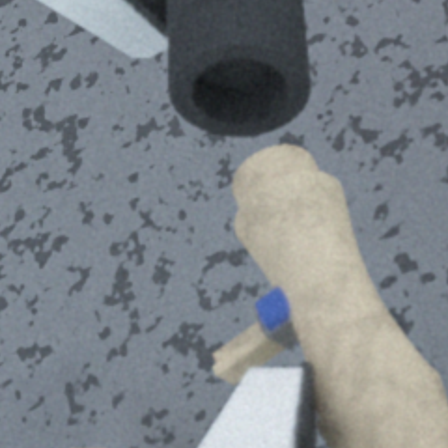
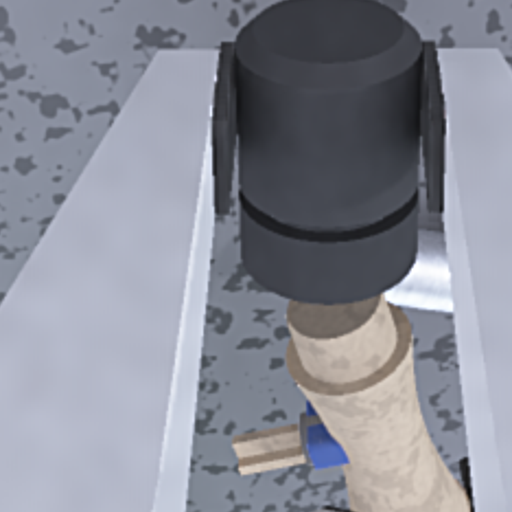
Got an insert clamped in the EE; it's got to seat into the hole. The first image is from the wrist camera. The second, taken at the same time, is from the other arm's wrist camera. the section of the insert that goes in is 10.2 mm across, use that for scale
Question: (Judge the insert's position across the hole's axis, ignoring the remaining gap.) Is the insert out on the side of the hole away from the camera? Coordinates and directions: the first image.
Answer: Yes
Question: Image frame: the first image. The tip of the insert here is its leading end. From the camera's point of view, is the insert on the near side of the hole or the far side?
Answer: The far side.
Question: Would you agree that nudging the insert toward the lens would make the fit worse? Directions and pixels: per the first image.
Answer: No
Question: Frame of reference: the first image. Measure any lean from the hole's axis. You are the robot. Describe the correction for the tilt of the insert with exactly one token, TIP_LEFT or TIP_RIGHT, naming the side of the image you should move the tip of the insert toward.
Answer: TIP_RIGHT
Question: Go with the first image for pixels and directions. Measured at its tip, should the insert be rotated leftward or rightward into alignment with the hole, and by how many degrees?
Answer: Rightward, 16°
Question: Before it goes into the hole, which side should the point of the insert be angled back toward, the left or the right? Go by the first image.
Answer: It should be angled back toward the right.
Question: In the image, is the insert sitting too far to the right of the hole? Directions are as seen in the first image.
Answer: Yes
